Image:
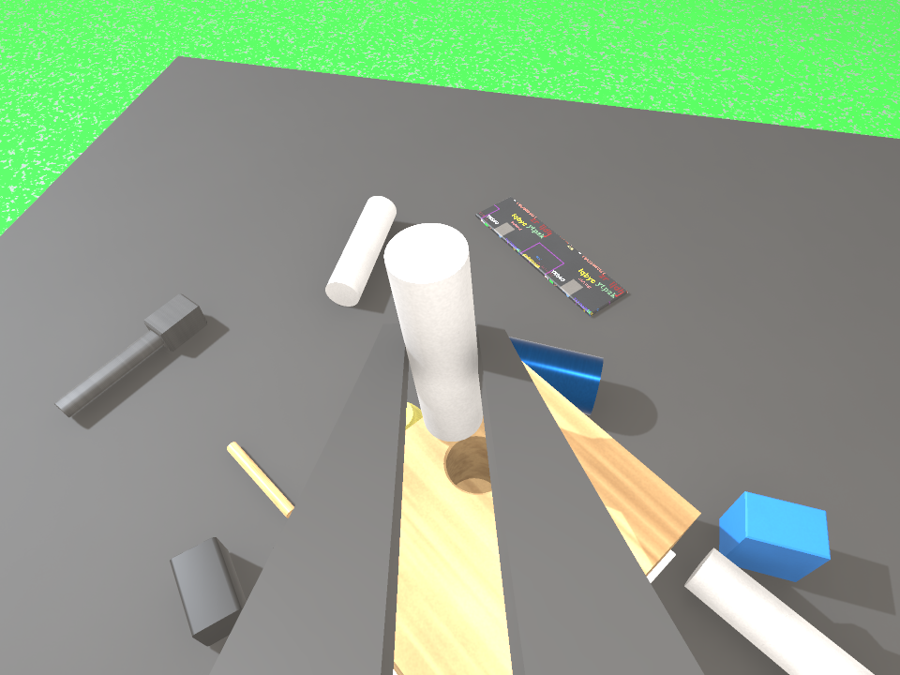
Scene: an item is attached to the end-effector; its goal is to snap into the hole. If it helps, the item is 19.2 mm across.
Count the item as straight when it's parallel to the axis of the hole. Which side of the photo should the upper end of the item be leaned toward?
The right.

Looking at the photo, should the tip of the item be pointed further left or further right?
It should be pointed further left.

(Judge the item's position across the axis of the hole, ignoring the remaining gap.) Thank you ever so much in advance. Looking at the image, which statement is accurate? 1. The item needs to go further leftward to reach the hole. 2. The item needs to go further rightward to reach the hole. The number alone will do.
2

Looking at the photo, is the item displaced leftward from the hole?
Yes

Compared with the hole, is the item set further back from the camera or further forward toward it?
Further back

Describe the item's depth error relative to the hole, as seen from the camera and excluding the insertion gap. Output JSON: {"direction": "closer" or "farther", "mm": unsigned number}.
{"direction": "farther", "mm": 15.3}

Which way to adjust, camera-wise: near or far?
Near.
